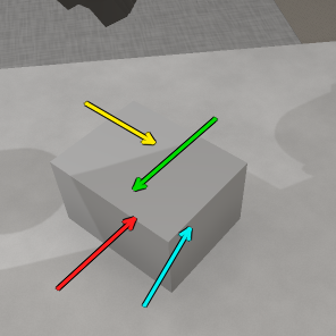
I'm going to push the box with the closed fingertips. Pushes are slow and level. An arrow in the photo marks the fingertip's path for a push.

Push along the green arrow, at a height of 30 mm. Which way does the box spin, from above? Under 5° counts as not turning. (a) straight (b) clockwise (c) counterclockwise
c
